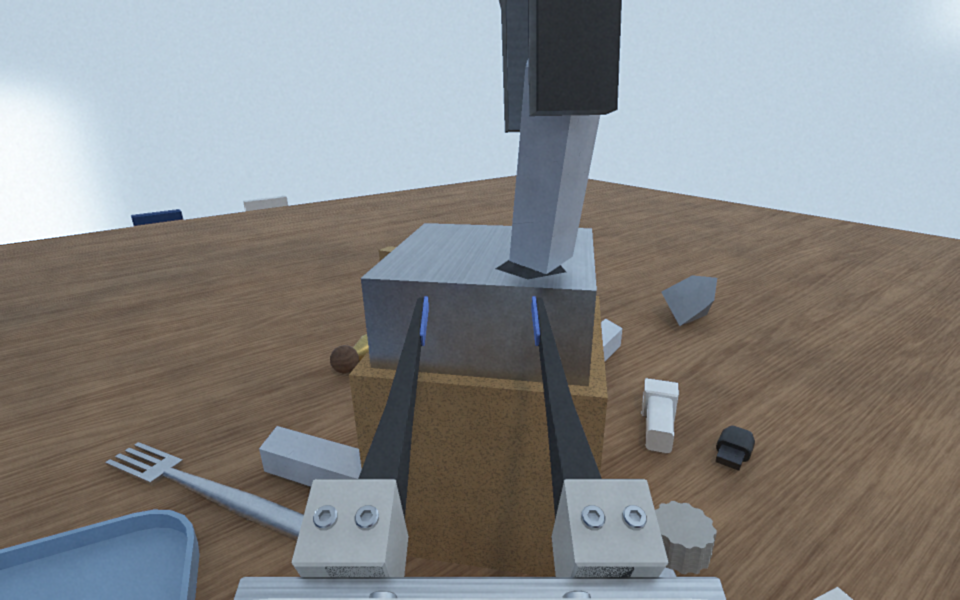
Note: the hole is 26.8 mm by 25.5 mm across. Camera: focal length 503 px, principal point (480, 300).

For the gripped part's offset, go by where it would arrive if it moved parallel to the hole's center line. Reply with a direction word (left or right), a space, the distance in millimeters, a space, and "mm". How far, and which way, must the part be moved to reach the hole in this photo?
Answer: left 3 mm

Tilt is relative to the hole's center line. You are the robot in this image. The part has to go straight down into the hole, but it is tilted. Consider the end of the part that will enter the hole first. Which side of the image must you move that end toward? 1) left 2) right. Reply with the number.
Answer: 2

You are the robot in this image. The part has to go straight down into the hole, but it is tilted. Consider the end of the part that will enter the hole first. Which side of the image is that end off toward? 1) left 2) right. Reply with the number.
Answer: 1

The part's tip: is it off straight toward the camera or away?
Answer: Away, by 21°.

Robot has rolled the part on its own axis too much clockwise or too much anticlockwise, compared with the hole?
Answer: anticlockwise

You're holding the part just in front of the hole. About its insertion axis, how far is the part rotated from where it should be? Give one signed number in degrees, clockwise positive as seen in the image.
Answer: -18°
